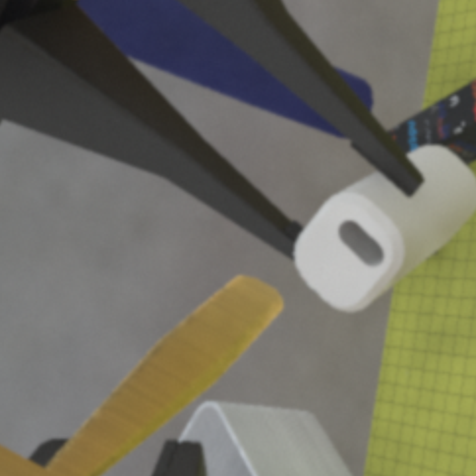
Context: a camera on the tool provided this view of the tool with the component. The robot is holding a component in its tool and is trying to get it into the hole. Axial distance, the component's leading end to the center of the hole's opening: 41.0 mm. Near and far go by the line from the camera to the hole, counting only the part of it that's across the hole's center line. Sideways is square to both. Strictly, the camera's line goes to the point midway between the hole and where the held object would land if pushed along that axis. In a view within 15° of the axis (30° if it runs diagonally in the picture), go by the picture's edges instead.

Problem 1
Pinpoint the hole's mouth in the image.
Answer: (361, 243)
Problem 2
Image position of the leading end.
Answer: (263, 289)
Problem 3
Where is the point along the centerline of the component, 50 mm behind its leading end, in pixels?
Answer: (163, 383)
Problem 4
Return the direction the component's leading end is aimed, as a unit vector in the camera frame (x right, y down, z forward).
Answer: [0.08, -0.25, 0.96]
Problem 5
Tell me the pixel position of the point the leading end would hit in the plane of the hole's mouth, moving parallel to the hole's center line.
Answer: (366, 223)
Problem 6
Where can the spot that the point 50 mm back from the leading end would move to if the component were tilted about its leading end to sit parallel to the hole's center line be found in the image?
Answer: (69, 413)
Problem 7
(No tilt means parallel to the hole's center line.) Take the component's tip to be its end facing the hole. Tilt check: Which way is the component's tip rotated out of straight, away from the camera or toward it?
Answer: The tip is rotated 18° away from the camera.
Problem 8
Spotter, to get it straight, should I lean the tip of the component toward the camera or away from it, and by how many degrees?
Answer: Toward the camera, 18°
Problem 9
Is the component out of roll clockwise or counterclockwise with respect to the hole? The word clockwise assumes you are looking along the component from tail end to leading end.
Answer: counterclockwise
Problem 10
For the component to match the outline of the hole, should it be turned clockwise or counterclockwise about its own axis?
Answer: clockwise
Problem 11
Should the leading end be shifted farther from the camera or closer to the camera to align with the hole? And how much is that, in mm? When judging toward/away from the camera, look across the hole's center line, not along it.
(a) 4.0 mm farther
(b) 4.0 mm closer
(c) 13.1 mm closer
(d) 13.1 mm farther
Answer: a
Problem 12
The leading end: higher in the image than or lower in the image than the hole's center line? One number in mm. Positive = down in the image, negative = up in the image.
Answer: -3.0
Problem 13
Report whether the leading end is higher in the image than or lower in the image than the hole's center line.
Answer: higher
